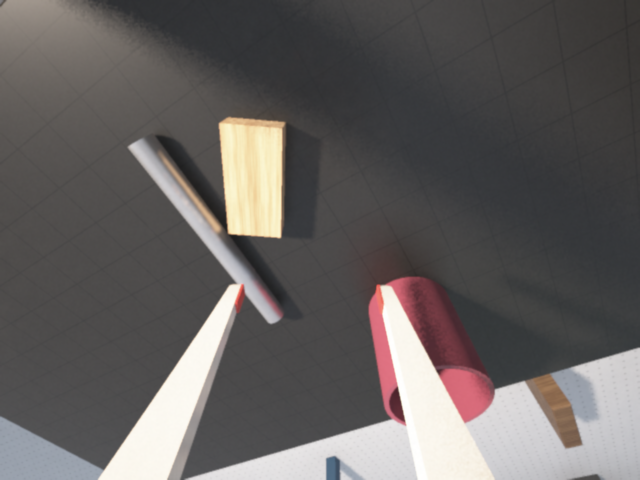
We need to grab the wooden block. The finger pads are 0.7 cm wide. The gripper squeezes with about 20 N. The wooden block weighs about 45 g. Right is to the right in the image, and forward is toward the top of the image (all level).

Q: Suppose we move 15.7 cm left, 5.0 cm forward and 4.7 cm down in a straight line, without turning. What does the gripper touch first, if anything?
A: Nothing
